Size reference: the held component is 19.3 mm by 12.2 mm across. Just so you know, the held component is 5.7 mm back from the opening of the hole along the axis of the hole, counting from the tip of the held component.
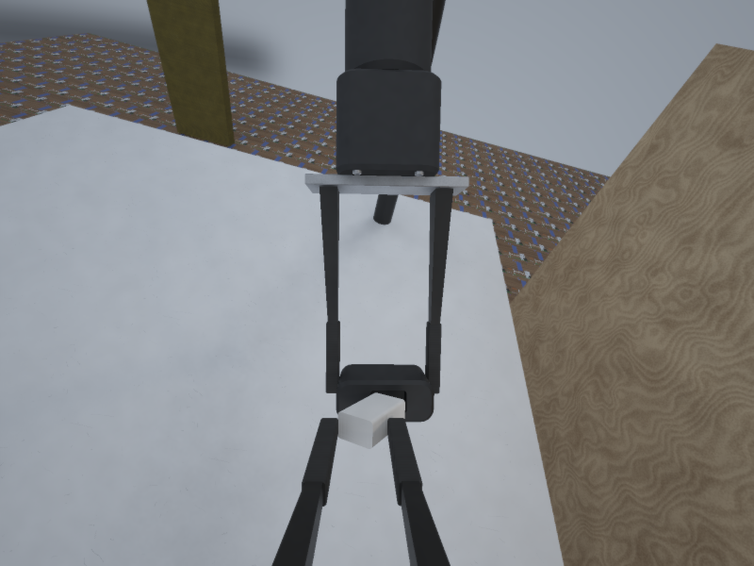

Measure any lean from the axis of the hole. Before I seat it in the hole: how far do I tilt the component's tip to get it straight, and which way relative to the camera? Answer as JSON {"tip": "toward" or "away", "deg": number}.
{"tip": "toward", "deg": 9}

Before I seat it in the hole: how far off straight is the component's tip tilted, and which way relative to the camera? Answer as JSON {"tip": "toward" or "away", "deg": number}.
{"tip": "away", "deg": 9}

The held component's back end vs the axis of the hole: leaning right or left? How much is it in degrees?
Left, 33°

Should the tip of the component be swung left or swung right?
It should be swung left.

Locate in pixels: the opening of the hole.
(388, 402)

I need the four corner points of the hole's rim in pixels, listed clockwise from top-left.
(370, 390), (406, 390), (406, 414), (369, 414)

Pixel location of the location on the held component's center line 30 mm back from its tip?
(355, 429)

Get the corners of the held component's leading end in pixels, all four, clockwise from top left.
(373, 392), (405, 399), (404, 423), (373, 414)

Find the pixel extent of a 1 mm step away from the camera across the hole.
1.8

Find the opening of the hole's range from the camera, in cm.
18.2 cm

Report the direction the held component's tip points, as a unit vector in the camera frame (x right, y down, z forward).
[0.54, 0.01, 0.84]

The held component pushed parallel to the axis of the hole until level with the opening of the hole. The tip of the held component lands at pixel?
(387, 402)

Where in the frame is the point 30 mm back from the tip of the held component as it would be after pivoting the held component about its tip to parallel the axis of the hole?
(394, 437)
